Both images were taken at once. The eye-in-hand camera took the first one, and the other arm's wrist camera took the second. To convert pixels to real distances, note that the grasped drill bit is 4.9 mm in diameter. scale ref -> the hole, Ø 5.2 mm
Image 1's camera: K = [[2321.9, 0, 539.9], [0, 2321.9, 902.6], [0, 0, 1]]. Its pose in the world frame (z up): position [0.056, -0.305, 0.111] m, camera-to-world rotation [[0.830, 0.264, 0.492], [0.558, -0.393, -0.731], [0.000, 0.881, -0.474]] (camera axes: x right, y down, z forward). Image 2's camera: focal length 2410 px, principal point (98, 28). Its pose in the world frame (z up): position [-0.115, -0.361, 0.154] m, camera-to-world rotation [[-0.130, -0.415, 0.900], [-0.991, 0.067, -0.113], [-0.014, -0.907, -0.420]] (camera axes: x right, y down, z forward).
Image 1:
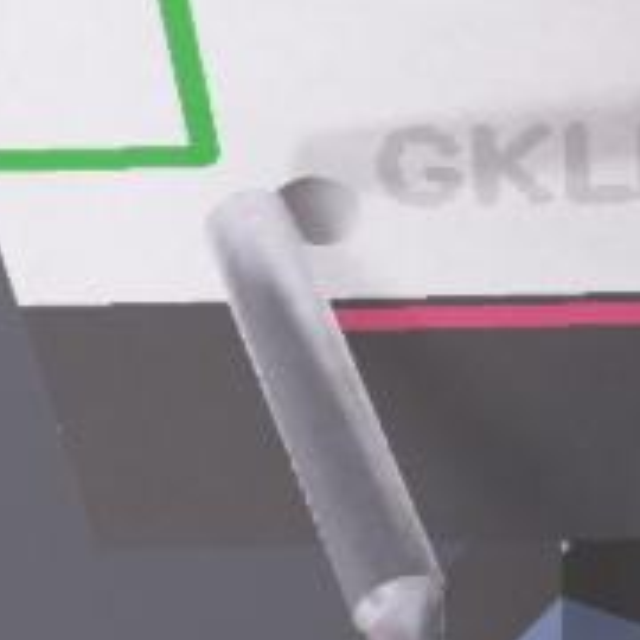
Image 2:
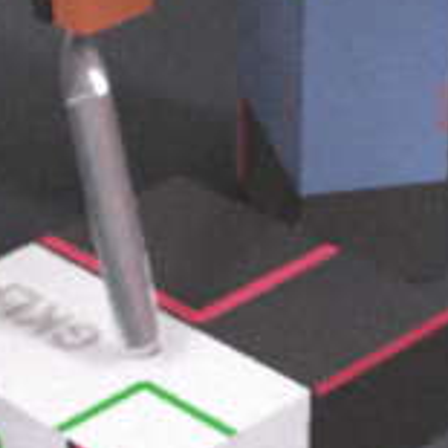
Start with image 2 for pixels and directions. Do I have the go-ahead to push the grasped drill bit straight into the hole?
Not yet. Swing the grasped drill bit's back end 11.3° right and 17.0° toward the camera, pivoting on its leading end. Shift the grasped drill bit 4.4 mm away from the camera. Then push it straight in.
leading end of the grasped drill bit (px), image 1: (243, 216)
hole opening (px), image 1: (316, 211)
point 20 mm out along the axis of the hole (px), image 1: (299, 498)
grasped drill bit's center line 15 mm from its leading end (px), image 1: (329, 428)
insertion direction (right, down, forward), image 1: [0.00, -0.88, 0.47]
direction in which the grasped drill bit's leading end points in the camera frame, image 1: [-0.35, -0.85, 0.40]
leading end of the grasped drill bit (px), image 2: (141, 346)
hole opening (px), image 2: (136, 347)
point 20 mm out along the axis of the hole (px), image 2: (135, 180)
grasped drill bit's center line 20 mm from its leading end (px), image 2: (101, 160)
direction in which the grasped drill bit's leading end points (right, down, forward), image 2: [0.21, 0.97, 0.13]
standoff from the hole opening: 2.9 mm
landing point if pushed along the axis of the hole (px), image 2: (141, 370)
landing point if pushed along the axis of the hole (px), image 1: (247, 176)
